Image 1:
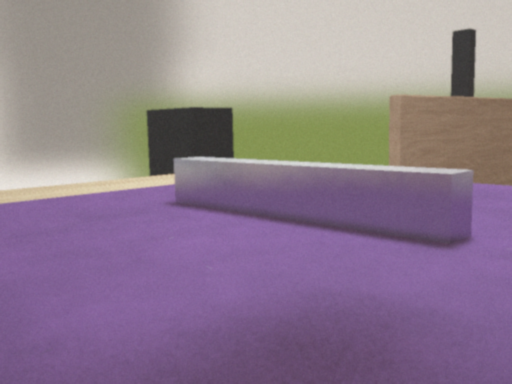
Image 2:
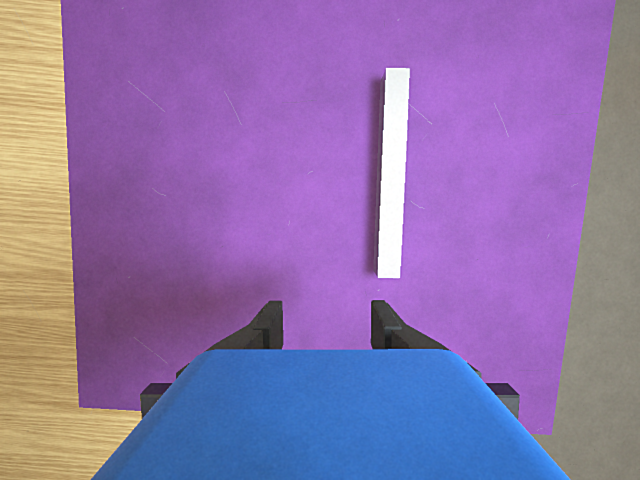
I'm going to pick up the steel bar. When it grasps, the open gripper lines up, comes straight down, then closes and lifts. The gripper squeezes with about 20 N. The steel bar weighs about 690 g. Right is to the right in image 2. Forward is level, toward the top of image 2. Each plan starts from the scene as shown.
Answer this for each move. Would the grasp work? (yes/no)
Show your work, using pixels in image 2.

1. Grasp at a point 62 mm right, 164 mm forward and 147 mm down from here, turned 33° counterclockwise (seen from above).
Open fingertips: (376, 95) and (417, 67)
Their height above the table: 4 mm
Way in: a finger hits the steel bar at (387, 97).
Answer: no

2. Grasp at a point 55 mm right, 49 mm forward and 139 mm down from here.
Open fingertips: (363, 212) and (410, 211)
Their height above the table: 13 mm
Way in: clear.
The fingers overlap it by 14 mm from their tips.
Width at the pads: 19 mm
Once gripped, the pads press on it head-on.
Weight: about 690 g
Center of mass: (389, 178), 30 mm horizontally from the middle of where it's gripped
The pads can hold that.
Answer: yes
